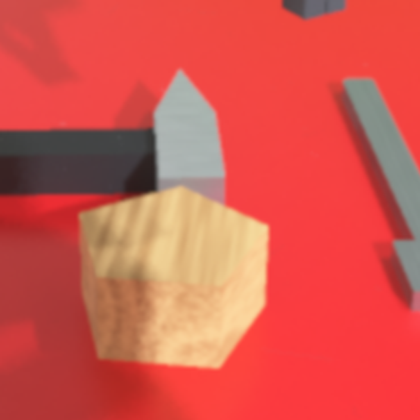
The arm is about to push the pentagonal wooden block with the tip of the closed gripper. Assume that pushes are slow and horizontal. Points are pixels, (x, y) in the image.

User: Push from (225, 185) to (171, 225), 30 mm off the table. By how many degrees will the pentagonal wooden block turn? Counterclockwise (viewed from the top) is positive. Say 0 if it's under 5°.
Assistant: 12
